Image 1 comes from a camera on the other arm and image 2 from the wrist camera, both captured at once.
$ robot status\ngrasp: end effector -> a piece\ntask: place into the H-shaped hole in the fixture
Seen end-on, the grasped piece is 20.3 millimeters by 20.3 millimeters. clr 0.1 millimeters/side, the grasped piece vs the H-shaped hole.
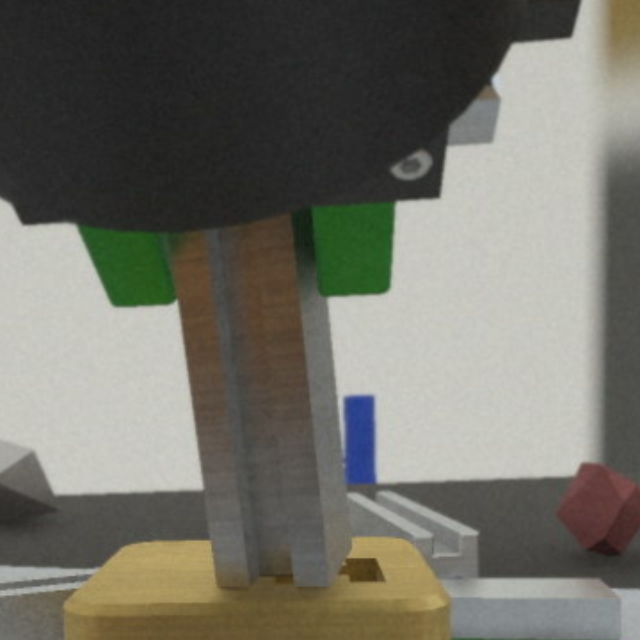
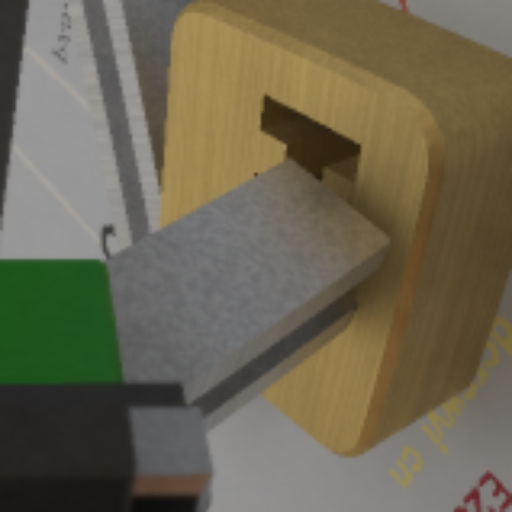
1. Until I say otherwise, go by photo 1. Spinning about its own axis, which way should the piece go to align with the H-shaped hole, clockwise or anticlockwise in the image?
It should go anticlockwise.
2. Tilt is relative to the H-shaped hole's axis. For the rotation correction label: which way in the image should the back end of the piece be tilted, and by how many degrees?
Right, 5°
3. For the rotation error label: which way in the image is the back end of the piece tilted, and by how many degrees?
Left, 5°
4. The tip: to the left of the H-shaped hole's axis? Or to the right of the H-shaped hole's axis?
Left
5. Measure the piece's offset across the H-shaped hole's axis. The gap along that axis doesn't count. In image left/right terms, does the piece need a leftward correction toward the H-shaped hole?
No
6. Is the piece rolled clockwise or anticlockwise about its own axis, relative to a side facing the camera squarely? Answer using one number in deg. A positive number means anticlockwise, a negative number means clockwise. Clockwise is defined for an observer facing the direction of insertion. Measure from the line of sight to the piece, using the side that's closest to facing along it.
-17
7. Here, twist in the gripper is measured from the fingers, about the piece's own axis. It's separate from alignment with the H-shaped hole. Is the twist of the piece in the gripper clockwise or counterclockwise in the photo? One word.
clockwise
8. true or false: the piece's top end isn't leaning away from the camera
true
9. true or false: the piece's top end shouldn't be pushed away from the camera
false
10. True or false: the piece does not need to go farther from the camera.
False
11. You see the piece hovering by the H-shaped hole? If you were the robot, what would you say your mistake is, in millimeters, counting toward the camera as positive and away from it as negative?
+7.8 mm
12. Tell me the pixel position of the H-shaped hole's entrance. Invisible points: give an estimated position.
[326, 570]
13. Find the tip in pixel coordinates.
[287, 570]
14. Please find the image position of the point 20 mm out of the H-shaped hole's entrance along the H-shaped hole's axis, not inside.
[324, 466]
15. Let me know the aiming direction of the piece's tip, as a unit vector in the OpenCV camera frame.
[0.13, 0.97, 0.22]
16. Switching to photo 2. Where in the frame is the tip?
[322, 243]
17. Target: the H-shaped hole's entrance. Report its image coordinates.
[302, 177]
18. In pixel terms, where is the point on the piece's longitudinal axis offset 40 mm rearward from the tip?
[136, 364]
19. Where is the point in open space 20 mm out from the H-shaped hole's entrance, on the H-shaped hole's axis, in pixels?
[206, 210]
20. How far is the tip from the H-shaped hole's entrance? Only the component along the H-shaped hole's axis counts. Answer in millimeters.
1.9 mm
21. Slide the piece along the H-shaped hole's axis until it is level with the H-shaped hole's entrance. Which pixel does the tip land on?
[330, 239]
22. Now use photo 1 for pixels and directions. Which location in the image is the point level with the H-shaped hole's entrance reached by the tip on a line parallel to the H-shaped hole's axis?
[287, 580]
